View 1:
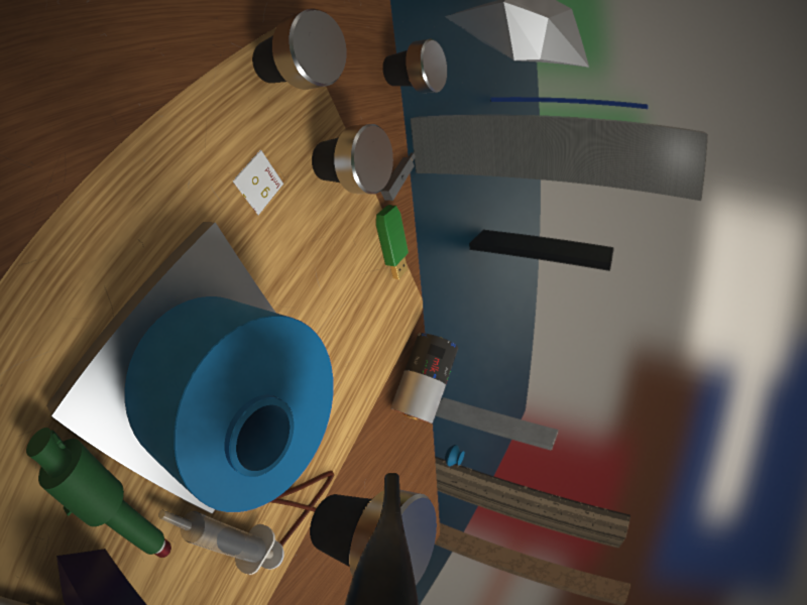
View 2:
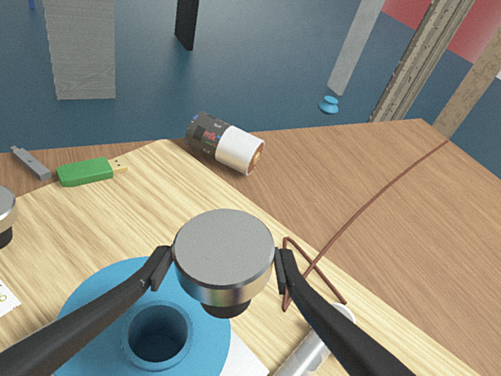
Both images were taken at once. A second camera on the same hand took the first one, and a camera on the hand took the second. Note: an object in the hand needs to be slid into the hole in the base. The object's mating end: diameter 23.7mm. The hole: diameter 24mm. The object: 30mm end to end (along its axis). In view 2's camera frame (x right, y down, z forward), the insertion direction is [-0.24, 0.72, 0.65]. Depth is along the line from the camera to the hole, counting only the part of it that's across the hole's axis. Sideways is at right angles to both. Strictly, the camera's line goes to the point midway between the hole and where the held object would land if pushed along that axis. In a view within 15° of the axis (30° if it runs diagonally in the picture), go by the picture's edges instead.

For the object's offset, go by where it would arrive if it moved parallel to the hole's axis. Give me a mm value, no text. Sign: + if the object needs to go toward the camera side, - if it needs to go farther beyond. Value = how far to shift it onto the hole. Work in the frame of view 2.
8
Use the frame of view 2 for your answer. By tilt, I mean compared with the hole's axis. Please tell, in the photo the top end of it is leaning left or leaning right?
left
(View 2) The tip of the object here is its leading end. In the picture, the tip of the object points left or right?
right
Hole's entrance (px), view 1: [264, 438]
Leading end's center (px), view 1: [330, 522]
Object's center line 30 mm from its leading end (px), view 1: [411, 547]
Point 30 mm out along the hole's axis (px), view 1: [334, 476]
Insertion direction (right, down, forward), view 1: [-0.85, -0.18, 0.50]
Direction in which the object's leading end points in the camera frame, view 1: [-0.86, 0.03, 0.51]
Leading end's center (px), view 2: [225, 293]
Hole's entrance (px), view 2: [158, 332]
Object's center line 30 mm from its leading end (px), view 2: [223, 243]
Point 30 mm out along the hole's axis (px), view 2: [163, 293]
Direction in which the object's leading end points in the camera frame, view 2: [-0.03, 0.74, 0.67]
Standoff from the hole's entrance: 26 mm
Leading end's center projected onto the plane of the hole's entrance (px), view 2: [214, 326]
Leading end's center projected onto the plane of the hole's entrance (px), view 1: [274, 489]
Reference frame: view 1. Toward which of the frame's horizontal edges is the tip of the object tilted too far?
Toward the bottom edge
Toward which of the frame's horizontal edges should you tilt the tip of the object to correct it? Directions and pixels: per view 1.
Toward the top edge
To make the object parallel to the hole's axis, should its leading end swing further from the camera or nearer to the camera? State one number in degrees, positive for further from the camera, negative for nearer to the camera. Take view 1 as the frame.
-8
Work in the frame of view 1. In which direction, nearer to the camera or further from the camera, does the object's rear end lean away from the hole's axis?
Nearer
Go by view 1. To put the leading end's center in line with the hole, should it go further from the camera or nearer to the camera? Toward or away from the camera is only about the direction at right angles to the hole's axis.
Nearer
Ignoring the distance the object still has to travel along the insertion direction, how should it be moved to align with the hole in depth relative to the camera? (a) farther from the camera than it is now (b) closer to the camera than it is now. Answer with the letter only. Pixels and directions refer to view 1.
b
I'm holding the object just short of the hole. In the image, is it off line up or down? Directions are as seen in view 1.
down
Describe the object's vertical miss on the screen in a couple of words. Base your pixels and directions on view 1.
Too far down
